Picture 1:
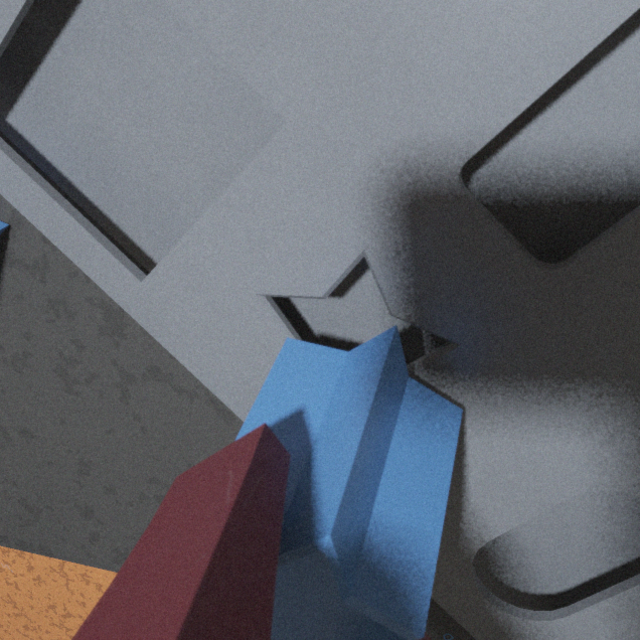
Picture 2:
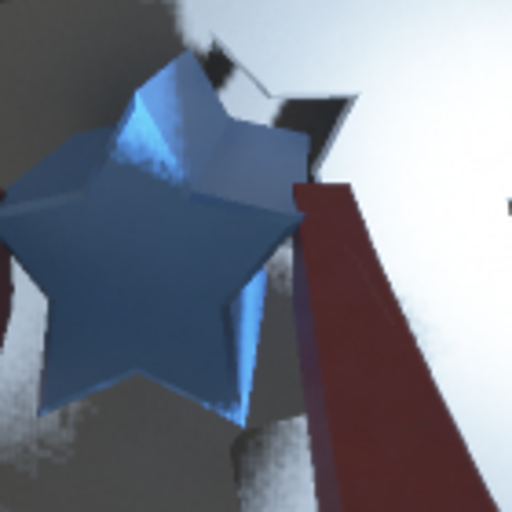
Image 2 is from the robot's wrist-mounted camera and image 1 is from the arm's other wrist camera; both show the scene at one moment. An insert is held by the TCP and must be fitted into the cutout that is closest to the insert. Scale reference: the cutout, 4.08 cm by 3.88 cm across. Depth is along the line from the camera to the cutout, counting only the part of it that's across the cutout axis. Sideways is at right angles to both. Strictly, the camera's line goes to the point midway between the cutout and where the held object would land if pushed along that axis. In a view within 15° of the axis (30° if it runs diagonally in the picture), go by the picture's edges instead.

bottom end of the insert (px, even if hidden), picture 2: (192, 172)
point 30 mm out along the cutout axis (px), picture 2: (252, 224)
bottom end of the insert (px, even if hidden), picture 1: (366, 390)

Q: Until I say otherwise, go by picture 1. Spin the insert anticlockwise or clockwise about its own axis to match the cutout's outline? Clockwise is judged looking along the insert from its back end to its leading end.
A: anticlockwise

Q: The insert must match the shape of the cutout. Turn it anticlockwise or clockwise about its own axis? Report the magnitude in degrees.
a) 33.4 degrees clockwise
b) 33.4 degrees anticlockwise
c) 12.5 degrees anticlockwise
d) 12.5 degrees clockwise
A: c
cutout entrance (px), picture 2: (242, 166)

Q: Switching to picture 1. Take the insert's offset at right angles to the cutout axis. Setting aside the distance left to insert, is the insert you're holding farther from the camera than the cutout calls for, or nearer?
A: Farther

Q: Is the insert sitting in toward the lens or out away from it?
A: out
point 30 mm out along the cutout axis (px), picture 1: (304, 436)
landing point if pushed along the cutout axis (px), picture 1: (371, 379)

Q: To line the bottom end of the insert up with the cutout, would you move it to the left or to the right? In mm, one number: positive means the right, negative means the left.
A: -6.8
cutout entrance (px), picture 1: (350, 347)
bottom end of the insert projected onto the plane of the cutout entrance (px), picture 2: (192, 165)

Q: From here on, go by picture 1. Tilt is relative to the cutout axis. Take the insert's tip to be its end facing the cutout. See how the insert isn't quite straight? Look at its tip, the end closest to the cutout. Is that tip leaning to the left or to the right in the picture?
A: Left

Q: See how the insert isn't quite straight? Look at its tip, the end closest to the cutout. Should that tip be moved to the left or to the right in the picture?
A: Right
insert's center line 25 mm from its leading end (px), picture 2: (169, 213)

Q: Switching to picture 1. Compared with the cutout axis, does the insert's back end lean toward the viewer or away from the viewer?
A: away

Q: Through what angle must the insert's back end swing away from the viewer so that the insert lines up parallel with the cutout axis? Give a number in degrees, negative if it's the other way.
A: -5.9
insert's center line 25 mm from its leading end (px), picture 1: (335, 482)
